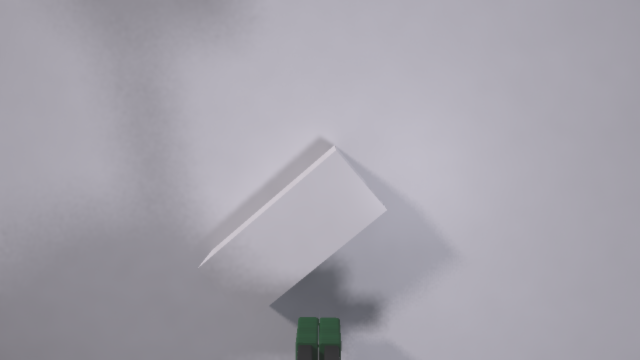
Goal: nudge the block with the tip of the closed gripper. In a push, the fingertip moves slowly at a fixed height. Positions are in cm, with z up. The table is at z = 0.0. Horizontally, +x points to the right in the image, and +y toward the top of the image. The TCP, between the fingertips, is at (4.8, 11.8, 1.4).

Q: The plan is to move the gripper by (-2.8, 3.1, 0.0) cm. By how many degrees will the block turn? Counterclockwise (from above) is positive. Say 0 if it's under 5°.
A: -30
